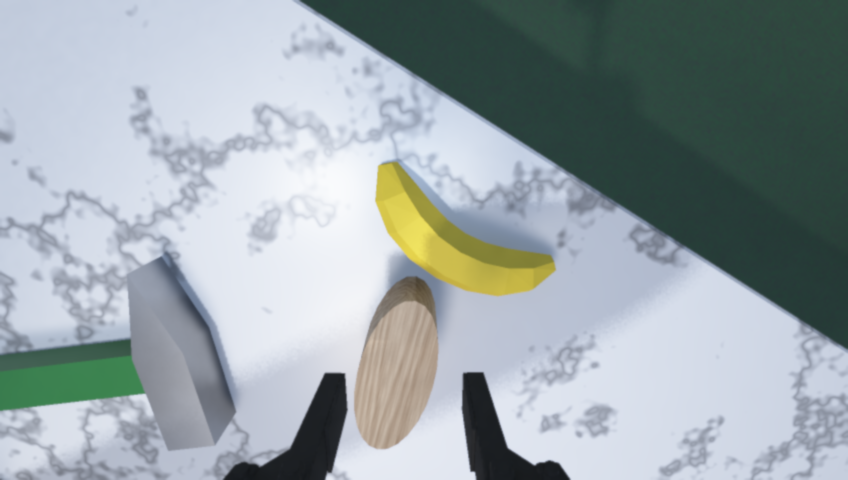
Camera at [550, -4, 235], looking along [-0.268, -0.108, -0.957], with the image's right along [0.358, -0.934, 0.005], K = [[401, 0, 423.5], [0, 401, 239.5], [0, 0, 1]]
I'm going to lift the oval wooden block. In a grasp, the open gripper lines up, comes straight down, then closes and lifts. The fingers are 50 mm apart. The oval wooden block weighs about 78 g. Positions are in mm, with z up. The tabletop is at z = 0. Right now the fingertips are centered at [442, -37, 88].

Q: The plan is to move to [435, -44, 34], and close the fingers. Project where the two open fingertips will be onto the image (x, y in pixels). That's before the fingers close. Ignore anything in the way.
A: [371, 342] and [459, 342]

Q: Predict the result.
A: A finger hits the oval wooden block on the way in.
